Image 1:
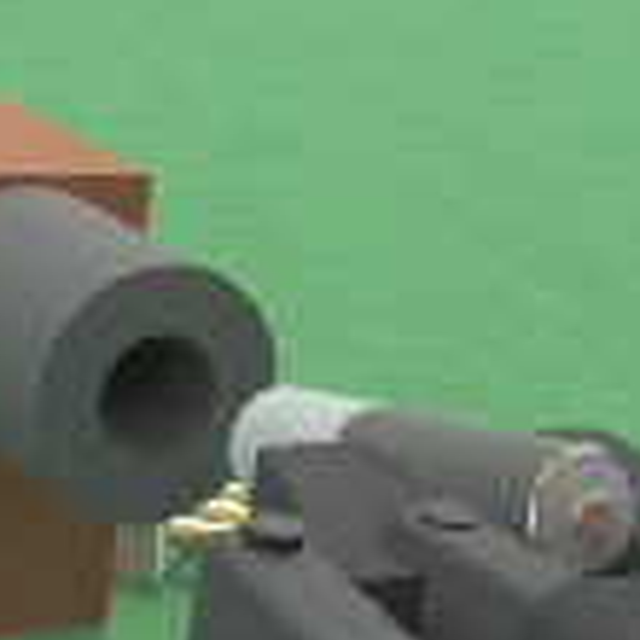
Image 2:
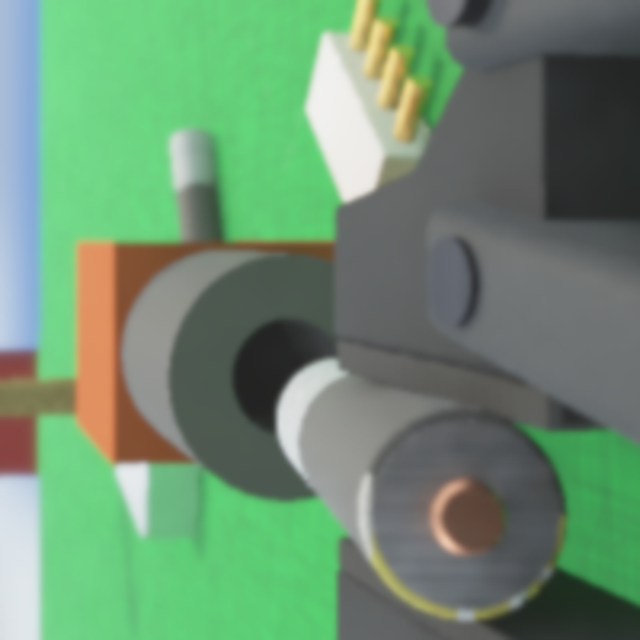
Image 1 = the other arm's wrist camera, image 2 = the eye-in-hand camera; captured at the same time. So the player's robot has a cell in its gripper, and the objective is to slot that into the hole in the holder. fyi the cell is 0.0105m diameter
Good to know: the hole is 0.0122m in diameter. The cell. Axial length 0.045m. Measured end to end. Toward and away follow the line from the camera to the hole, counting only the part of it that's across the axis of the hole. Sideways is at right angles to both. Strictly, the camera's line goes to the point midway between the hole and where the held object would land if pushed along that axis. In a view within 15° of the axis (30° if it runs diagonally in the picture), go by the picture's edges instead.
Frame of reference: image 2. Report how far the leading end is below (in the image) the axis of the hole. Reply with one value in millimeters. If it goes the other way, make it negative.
+2.0

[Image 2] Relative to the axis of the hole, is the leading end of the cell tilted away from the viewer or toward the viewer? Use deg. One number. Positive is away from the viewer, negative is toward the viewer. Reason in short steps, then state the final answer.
Leading end at (339, 421)
30 mm back along its center line: (410, 473)
If it were straight, that would be at (497, 490)
The difference has a component of 84.0 px toward the viewer
At about 15.51 px/mm, that's 84.0 / 15.51 = 5.4 mm
Its rear end leans asin(5.4 / 30) = 10° that way, so its leading end points away from the viewer
So: +10

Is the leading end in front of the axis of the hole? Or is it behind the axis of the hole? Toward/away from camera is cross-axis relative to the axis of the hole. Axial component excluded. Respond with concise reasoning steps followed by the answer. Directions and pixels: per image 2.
Image 2: leading end at (339, 421), hole at (289, 377)
Image 1: leading end at (278, 446), hole at (158, 396)
Let g be the gap along the axis, d the offset away from image 2's camera, and s the offset downward in image 2
s ≈ 2.0 mm
In image 2 it looks 5.2 mm out along the axis: 0.3 g + 0.95 d - 0.02 s = 5.2
In image 1 it looks 11.2 mm out along the axis: 0.55 g + 0.11 d - 0.83 s = 11.2
Solving: g = 23.8 mm, d = -2.0 mm
So: in front

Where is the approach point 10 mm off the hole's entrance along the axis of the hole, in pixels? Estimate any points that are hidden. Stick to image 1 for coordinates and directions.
(209, 427)

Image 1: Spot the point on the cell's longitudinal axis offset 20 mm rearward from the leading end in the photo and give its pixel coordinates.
(409, 474)

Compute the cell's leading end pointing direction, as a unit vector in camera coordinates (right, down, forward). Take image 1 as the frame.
[-0.55, -0.08, 0.83]

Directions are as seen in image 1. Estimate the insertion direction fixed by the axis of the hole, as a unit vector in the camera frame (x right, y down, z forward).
[-0.51, -0.26, 0.82]

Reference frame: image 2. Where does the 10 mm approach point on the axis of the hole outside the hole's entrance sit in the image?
(319, 388)

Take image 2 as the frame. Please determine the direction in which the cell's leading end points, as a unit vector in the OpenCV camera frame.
[0.03, 0.09, 1.00]

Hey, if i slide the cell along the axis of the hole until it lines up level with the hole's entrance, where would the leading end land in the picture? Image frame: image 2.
(264, 388)

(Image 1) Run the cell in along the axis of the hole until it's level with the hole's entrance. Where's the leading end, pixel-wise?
(150, 369)
